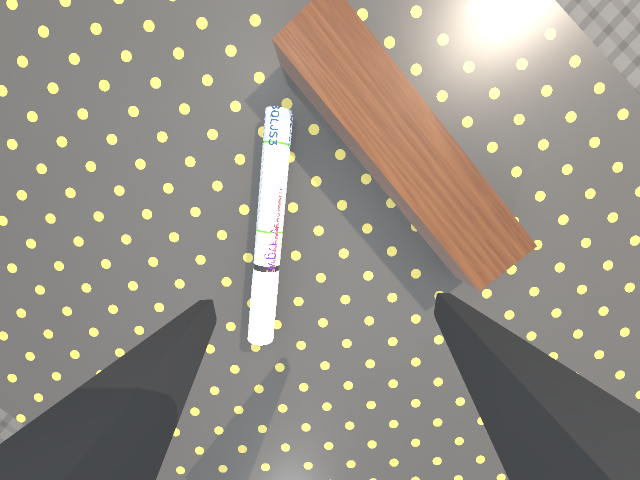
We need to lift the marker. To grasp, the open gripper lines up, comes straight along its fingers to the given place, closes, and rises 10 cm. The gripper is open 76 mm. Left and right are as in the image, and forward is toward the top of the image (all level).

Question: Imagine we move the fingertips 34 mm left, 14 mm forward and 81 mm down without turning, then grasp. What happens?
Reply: It's held firmly, and lifts cleanly.

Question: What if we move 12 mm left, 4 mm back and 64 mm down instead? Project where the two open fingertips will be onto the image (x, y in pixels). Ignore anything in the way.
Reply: (234, 272) and (368, 268)

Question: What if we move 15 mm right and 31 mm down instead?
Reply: (273, 283) and (441, 278)

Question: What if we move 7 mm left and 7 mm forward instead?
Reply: (194, 289) and (417, 283)

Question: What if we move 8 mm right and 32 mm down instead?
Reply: (258, 282) and (425, 277)
